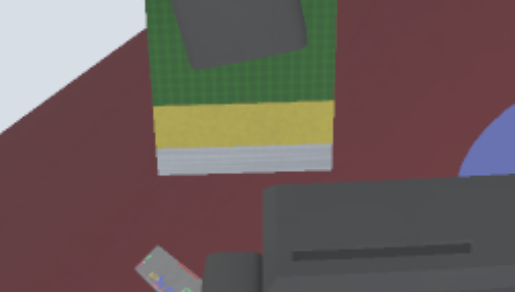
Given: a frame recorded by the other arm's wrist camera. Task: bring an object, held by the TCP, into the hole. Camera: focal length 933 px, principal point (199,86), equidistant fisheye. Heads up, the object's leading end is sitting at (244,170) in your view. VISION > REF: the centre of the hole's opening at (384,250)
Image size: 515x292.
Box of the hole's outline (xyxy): [293, 241, 474, 259]
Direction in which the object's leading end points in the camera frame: [0.04, 0.87, 0.50]
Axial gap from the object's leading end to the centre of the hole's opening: 9.5 mm
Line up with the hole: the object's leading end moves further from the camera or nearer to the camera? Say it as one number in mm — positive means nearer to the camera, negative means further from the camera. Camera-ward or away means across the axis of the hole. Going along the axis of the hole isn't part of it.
+4.3
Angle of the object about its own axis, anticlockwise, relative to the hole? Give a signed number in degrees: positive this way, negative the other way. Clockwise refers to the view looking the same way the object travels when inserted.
+2
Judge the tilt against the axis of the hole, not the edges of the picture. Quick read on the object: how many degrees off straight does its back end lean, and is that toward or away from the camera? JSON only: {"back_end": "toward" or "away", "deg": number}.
{"back_end": "toward", "deg": 4}
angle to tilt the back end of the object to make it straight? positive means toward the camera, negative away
-4°
